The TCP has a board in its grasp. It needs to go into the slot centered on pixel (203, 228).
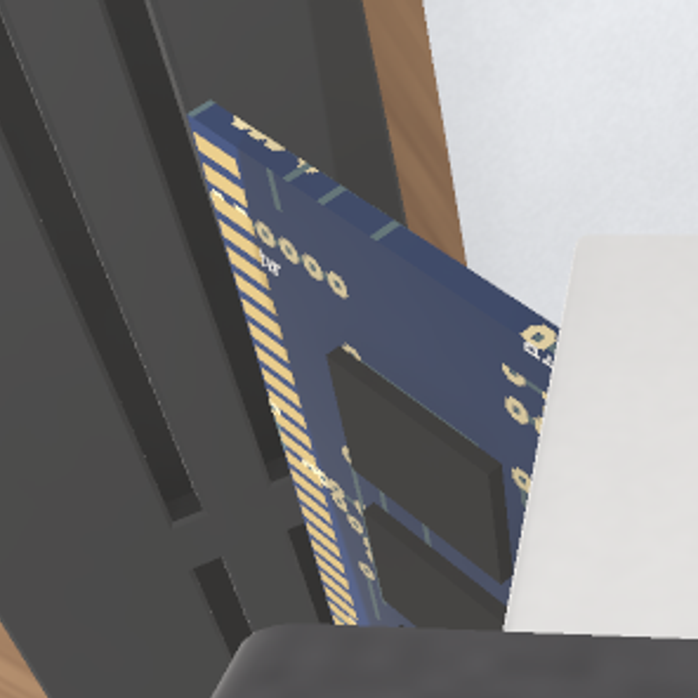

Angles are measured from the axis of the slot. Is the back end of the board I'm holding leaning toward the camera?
No.
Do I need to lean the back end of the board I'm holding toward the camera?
Yes.
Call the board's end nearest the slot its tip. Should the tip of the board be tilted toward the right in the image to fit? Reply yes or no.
yes
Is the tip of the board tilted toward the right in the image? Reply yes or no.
no
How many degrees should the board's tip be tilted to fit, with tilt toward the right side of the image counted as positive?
19°
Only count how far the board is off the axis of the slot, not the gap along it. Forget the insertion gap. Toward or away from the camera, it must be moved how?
Toward the camera
